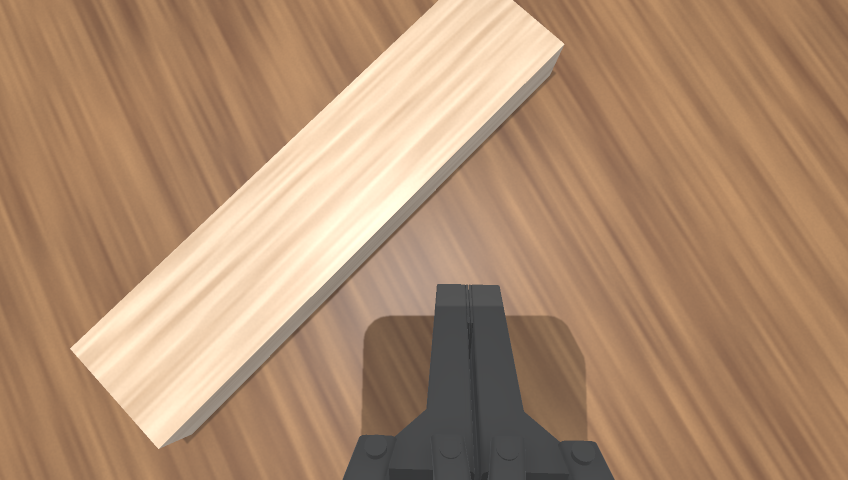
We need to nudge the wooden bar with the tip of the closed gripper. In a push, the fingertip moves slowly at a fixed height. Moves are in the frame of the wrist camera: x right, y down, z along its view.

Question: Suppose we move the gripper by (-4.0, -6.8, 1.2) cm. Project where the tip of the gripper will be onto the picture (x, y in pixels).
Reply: (337, 93)

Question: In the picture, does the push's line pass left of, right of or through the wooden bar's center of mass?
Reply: Right of it

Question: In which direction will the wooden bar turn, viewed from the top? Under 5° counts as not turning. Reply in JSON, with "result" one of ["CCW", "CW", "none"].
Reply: {"result": "CCW"}
